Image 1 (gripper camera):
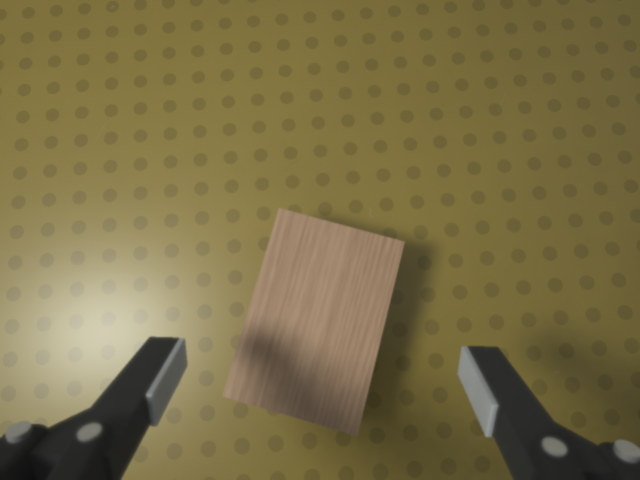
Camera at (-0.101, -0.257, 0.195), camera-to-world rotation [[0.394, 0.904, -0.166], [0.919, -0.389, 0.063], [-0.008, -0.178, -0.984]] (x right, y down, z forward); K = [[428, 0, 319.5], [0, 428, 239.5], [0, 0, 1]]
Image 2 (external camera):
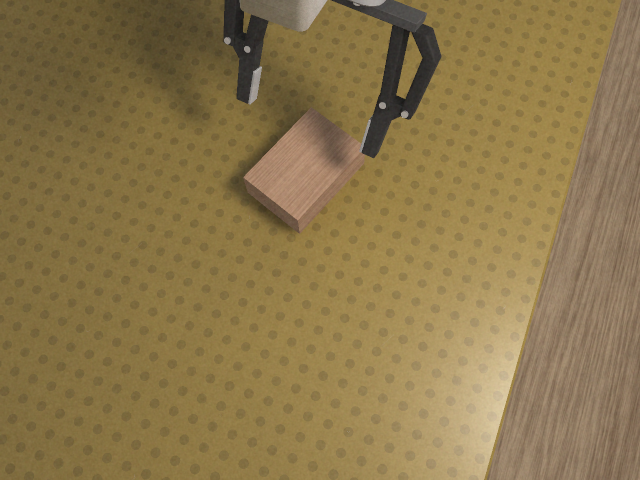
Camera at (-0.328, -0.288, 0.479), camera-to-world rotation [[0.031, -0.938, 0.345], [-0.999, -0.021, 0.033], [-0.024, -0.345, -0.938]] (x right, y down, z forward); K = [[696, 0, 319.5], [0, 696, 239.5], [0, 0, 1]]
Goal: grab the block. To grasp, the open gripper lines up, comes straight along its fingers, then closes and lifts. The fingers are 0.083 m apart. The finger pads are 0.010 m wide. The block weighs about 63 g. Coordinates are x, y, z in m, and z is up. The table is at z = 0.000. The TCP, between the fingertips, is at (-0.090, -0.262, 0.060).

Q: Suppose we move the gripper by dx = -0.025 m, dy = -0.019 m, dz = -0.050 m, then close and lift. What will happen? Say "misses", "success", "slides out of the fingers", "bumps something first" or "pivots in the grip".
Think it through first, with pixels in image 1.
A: Open fingertips: (162, 305) and (357, 311)
Their height above the table: 0.010 m
Way in: a finger hits the block at (377, 352).
Answer: bumps something first
